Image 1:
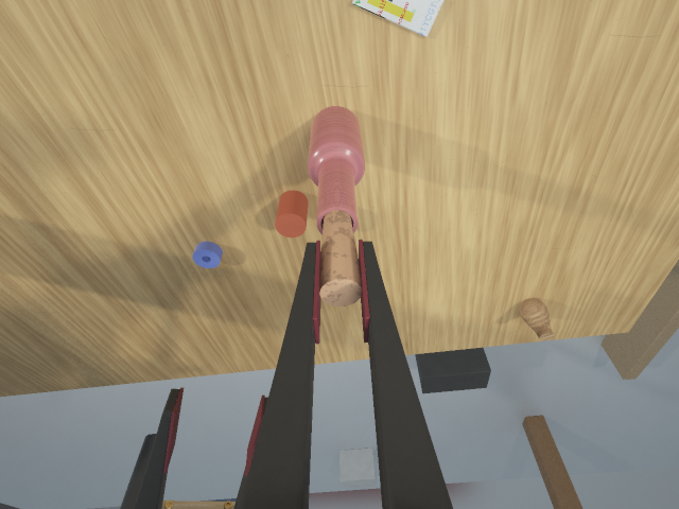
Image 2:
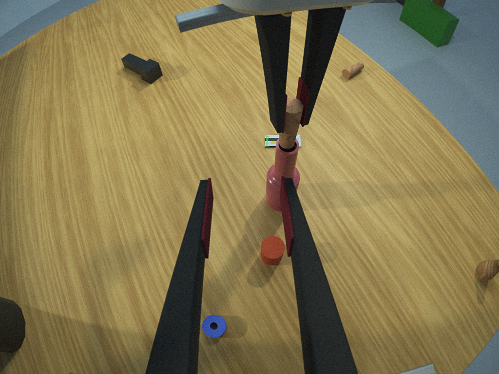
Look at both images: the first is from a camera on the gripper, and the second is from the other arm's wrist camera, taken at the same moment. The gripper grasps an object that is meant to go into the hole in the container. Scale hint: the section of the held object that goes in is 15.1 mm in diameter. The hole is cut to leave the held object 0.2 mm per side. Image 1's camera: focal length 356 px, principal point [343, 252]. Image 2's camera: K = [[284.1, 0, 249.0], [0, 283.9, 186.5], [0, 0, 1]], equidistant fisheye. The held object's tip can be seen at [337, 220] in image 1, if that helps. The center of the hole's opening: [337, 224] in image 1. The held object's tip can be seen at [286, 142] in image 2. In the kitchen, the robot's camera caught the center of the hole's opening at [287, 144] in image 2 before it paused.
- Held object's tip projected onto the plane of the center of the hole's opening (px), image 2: [286, 142]
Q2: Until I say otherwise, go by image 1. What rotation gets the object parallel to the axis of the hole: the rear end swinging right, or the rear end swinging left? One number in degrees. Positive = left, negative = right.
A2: 1
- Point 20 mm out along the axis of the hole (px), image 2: [289, 129]
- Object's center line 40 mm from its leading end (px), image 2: [291, 109]
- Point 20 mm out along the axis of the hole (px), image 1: [337, 253]
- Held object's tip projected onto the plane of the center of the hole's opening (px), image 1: [337, 220]
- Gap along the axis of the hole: 0.3 mm
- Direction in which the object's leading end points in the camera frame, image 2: [0.01, 0.48, 0.88]
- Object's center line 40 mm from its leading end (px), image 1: [340, 285]
